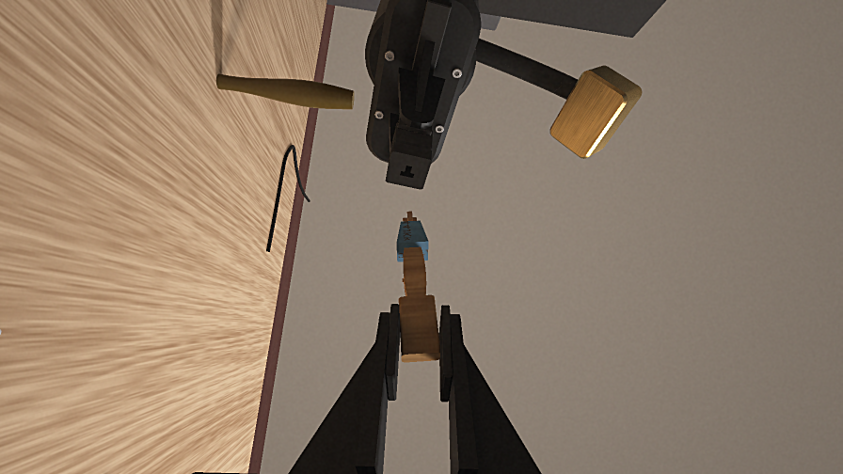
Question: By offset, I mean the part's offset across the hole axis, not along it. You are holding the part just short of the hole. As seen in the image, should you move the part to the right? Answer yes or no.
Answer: No
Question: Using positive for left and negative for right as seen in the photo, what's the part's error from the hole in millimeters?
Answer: -2.6 mm
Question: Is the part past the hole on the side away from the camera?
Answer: No
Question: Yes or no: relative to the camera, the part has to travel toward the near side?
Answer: No
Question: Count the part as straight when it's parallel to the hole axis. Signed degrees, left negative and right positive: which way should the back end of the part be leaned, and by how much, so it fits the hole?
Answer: -7.5°
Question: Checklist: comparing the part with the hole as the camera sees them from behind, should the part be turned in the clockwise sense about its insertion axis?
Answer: Yes
